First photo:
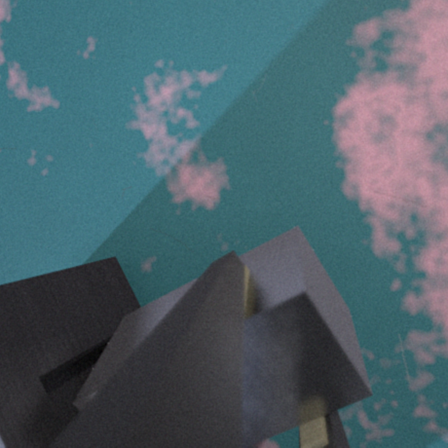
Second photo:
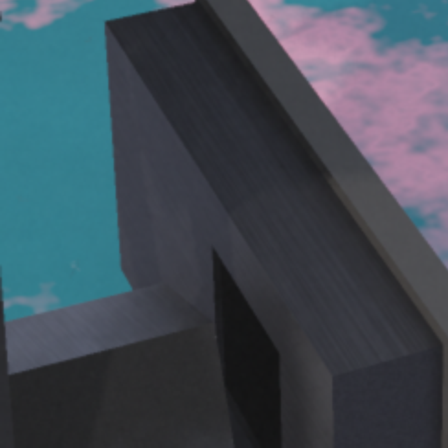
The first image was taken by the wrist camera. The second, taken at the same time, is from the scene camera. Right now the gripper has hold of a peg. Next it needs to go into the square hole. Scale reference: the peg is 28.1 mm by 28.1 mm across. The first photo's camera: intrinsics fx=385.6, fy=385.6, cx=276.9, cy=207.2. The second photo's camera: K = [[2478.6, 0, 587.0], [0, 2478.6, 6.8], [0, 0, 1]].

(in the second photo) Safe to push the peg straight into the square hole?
No. Twist the peg 22 deg clockwise, as seen from its rear end. Then guide it straight in.
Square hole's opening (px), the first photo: (113,404)
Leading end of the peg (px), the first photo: (139,392)
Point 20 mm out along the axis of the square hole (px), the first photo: (178,372)
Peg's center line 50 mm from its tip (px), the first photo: (318,308)
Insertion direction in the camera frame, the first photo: [-0.86, 0.48, 0.18]
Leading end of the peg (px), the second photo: (201,384)
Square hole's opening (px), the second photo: (247,371)
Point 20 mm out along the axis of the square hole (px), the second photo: (128,404)
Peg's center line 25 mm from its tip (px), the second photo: (50,424)
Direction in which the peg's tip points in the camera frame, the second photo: [0.90, -0.19, 0.40]
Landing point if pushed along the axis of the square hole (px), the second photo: (247,371)
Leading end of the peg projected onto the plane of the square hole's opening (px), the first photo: (114,404)

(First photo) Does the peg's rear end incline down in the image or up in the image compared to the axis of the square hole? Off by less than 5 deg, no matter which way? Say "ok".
ok

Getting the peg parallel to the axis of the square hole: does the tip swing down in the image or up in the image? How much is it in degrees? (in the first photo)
Down, 1 deg

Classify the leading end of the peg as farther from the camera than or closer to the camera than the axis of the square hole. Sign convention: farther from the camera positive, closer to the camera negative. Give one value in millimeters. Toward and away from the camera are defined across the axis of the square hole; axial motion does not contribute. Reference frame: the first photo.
0.2
